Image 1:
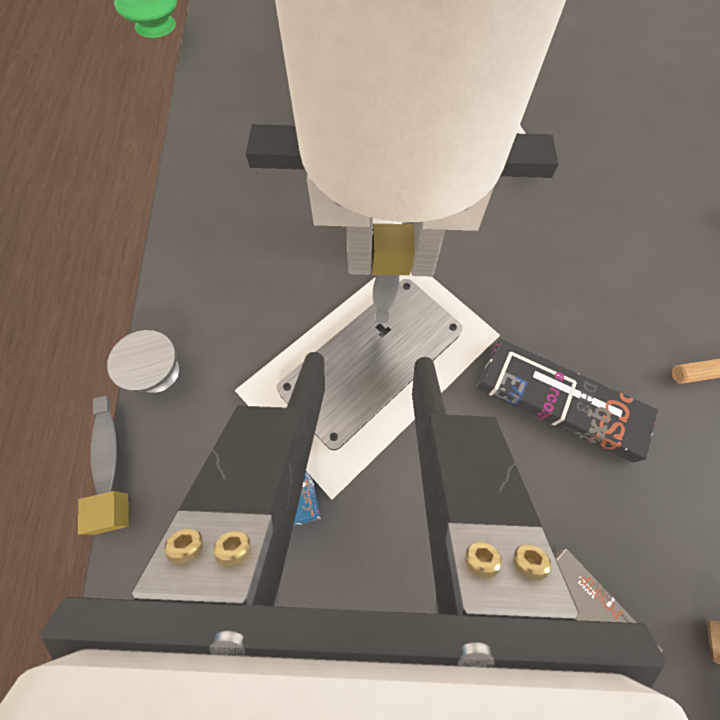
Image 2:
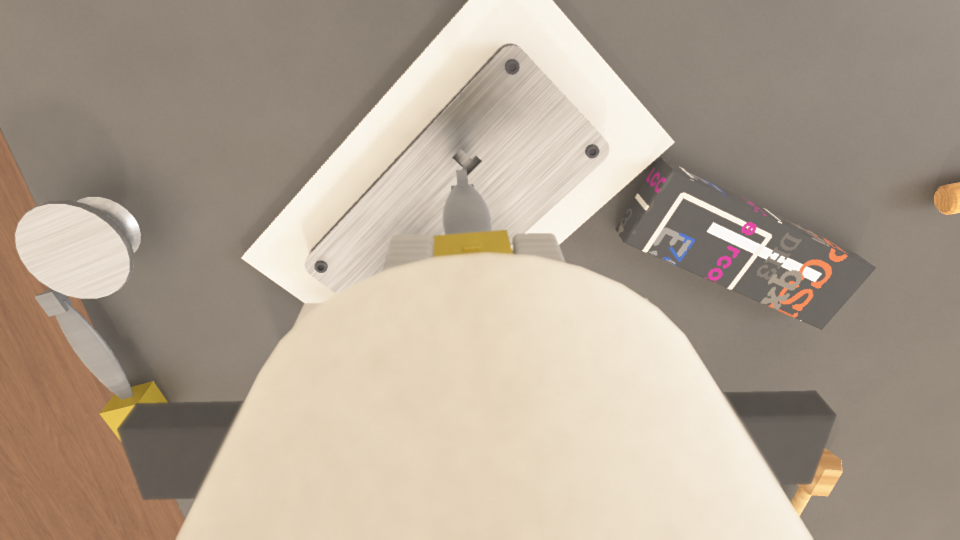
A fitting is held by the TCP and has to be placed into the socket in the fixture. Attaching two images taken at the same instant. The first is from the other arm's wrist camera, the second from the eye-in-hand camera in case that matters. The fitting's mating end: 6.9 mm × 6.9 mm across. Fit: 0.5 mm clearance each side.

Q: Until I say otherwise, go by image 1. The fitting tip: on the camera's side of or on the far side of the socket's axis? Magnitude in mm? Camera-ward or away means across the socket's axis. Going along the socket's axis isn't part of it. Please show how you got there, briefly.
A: Image 1: tip at [381, 317], socket at [382, 329]
Image 2: tip at [461, 180], socket at [465, 161]
Let g be the gap along the axis, d the offset away from image 1's camera, and s the offset to the right in image 1
s ≈ -1.4 mm
In image 1 it looks 6.6 mm out along the axis: 0.45 g + 0.89 d + 0.01 s = 6.6
In image 2 it looks 5.5 mm out along the axis: 0.3 g - 0.94 d + 0.16 s = 5.5
Solving: g = 16.4 mm, d = -0.9 mm
Final answer: camera's side, 0.9 mm
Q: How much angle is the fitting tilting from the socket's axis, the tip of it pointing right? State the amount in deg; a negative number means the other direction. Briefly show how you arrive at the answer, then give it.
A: Tip at [381, 317]
50 mm back along its center line: [389, 263]
If it were straight, that would be at [387, 261]
The difference has a component of 2.7 px right
At about 2.32 px/mm, that's 2.7 / 2.32 = 1.2 mm
Its tail end leans asin(1.2 / 50) = 1° that way, so its tip points left
Final answer: -1
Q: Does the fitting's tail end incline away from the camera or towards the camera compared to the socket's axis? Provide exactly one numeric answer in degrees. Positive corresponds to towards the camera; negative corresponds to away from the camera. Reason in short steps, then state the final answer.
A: If it were straight, the fitting would be seen about 29° from end-on
It's seen about 28° from end-on
Its tail end leans 29 - 28 = 1° towards the camera, so its tip points away from the camera
Final answer: 1
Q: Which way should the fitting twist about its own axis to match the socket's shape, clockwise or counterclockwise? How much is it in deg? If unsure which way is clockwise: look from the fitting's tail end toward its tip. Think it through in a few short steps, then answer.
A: Across its tip, its midline runs from [374, 317] to [387, 317]
Matched to the socket, that would run from [376, 320] to [385, 313]
So it's rolled about 42° clockwise
Final answer: counterclockwise, 42°
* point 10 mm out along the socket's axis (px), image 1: [383, 321]
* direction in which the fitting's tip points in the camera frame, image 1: [-0.05, 0.36, 0.93]
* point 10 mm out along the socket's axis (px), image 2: [466, 171]
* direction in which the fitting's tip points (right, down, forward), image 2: [-0.07, -0.48, 0.87]
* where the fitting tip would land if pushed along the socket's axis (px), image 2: [460, 163]
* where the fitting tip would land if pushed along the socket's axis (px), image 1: [379, 330]
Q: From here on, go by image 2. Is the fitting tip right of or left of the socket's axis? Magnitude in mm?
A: left, 1.5 mm
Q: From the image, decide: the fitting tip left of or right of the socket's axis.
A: left
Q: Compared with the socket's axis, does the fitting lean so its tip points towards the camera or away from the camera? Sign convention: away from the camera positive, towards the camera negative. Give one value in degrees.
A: -1
